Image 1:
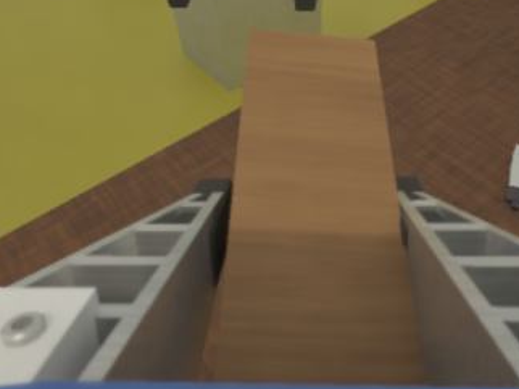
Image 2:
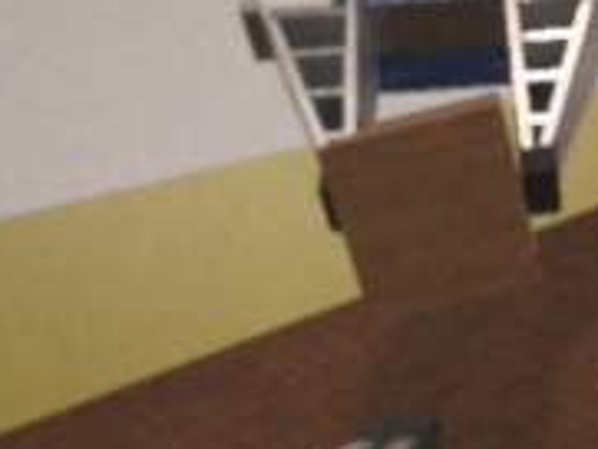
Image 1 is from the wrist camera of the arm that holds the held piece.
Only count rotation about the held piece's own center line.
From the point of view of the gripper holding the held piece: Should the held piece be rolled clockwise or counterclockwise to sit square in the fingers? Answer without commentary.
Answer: Counterclockwise

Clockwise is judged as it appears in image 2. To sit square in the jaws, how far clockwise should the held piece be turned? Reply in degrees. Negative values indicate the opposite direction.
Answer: 9

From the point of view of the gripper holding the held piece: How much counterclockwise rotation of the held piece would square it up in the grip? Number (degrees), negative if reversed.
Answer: 9
